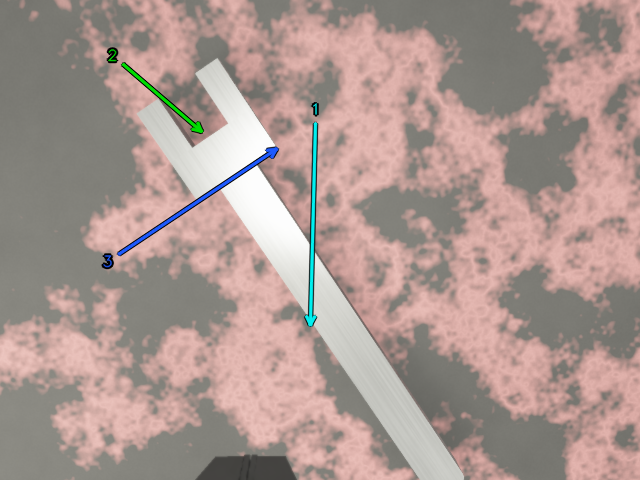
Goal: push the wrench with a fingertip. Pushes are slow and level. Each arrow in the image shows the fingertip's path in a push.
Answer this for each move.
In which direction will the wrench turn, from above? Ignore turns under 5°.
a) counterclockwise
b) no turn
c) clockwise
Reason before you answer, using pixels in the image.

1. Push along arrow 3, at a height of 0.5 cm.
Center of mass: [310, 280]
Path: [119, 253] to [276, 149]
Looking along the push, its line passes 4.9 cm left of the center of mass.
Pushing on the left turns it clockwise.
Answer: c
